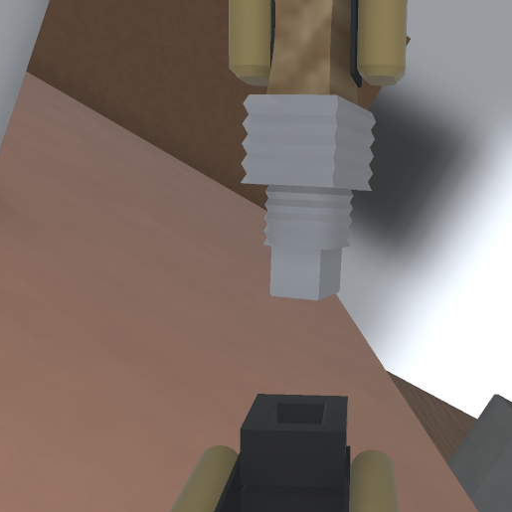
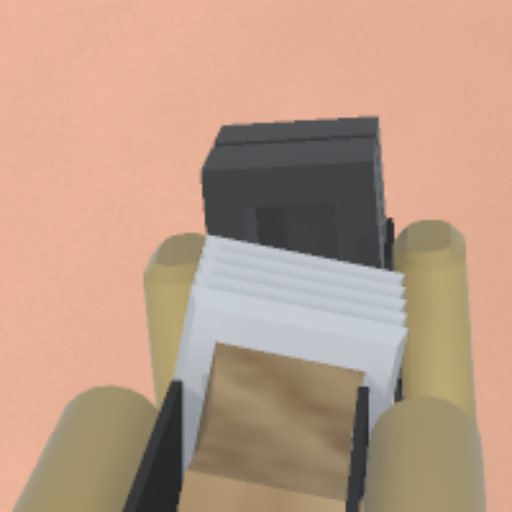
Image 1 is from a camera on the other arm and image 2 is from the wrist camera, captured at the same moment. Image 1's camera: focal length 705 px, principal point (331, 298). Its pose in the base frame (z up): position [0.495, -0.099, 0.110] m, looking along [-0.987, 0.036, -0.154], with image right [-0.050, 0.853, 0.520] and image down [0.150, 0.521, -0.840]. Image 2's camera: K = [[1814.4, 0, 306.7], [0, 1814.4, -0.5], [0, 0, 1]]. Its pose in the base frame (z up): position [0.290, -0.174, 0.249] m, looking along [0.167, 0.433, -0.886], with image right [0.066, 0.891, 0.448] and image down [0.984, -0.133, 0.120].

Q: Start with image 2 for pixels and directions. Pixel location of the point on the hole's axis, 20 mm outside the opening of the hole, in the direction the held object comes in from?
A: (281, 324)
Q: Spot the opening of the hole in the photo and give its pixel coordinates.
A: (294, 264)
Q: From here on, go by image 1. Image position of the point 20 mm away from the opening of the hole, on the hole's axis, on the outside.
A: (299, 315)
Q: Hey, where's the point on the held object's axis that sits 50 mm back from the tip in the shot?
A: (317, 38)
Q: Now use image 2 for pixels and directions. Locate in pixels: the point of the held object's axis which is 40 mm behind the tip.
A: (266, 477)
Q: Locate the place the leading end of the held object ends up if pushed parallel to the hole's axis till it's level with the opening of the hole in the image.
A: (303, 244)
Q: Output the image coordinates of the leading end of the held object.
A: (287, 314)
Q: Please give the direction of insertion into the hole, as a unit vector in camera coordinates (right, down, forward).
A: [0.07, -0.17, 0.98]
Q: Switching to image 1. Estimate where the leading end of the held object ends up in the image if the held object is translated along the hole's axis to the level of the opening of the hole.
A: (304, 407)
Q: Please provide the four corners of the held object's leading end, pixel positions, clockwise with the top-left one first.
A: (271, 296), (295, 288), (337, 292), (317, 300)
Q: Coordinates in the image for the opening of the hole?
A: (298, 411)
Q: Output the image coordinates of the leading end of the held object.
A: (305, 294)
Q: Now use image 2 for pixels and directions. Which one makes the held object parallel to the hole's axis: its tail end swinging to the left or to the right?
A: left
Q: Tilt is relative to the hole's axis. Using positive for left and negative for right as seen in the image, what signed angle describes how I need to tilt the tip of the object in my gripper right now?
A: -2°
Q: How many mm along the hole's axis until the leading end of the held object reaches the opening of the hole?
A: 24.0 mm
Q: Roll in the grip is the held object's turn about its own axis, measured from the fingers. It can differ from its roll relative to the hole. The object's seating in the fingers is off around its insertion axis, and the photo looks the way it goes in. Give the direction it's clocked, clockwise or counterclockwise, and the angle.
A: clockwise, 11°
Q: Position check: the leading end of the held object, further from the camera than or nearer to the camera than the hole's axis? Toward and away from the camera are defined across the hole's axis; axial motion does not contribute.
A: nearer
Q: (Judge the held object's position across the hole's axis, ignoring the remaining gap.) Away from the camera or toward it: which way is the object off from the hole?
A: toward
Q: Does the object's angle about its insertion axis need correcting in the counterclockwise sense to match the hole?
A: Yes.
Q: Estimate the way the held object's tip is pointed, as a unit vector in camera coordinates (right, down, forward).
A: [0.03, -0.16, 0.99]
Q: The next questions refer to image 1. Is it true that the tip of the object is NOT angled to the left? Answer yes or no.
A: no
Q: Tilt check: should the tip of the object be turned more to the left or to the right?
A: right
